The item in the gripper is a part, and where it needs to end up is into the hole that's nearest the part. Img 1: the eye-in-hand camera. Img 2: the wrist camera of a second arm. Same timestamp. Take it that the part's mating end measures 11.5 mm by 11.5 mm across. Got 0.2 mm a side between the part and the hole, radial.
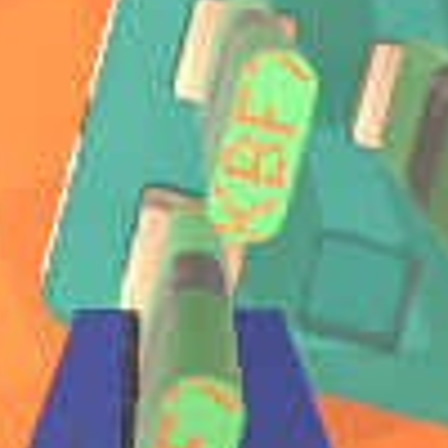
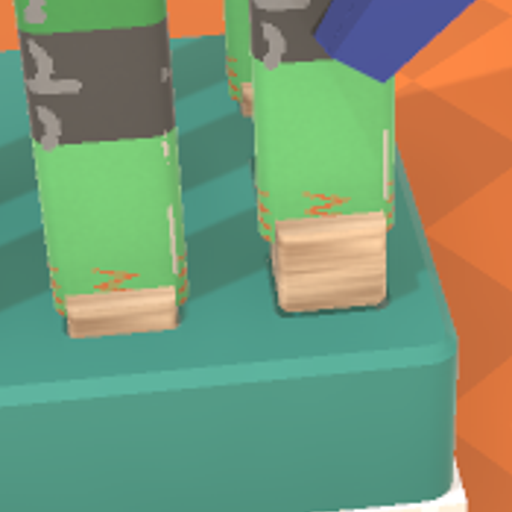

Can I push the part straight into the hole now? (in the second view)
Yes. It's lined up and straight, so slide it straight in.
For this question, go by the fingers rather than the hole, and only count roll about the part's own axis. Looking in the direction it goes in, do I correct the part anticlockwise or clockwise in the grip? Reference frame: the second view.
anticlockwise
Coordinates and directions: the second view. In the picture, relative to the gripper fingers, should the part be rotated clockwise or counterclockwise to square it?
It should be rotated counterclockwise.
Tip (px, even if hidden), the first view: (182, 246)
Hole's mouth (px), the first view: (183, 246)
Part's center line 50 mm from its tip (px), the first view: (184, 414)
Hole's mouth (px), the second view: (326, 278)
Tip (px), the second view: (327, 277)
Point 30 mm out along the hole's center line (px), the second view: (322, 35)
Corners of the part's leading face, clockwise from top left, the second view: (272, 253), (368, 244), (383, 303), (283, 312)
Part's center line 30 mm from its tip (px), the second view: (323, 34)
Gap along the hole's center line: 0.0 cm
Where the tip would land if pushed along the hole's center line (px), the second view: (327, 278)
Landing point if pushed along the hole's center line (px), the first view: (182, 245)
